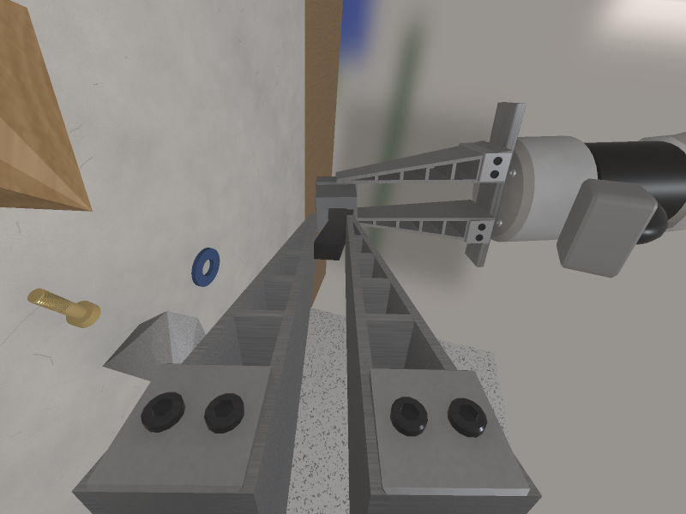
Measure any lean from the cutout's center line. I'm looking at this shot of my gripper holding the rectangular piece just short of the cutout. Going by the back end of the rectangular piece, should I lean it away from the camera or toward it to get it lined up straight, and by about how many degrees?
Away from the camera, 9°

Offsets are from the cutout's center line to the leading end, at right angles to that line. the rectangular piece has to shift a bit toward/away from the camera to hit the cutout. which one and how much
away, 1.1 mm

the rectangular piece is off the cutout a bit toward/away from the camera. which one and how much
toward, 1.1 mm

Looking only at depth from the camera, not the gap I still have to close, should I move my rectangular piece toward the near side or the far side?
Toward the far side.

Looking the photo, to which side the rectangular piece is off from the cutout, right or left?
Right

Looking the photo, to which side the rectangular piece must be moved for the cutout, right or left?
Left

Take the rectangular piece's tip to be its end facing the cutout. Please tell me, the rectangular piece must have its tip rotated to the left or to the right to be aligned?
To the left.
